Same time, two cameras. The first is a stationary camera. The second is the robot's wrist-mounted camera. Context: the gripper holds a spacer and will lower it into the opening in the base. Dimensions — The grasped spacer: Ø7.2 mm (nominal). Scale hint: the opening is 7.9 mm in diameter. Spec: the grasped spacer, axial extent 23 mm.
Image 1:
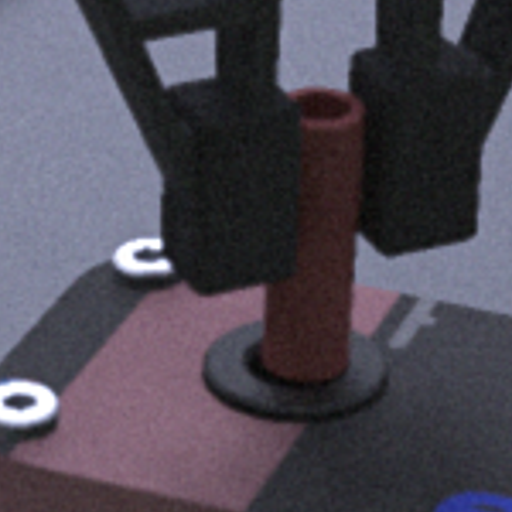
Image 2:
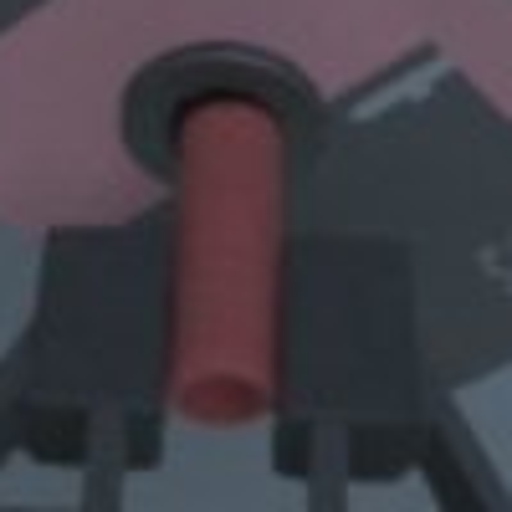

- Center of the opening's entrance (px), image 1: [296, 360]
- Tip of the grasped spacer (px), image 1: [305, 357]
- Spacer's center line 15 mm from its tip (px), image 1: [314, 199]
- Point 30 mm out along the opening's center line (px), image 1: [305, 30]
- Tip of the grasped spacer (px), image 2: [230, 138]
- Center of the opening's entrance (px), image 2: [222, 131]
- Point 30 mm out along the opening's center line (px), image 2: [202, 468]
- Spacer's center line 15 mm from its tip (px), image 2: [225, 298]
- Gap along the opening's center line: 0.3 mm
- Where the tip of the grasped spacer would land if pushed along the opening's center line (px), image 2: [230, 135]
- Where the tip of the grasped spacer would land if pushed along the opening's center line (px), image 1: [305, 360]
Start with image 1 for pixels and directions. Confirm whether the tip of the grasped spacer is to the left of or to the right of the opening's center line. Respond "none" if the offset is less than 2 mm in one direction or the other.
none
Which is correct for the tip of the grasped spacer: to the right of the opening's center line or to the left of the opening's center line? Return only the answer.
Right
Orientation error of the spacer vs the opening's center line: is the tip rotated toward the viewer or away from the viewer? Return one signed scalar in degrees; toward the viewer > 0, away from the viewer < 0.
-1.4
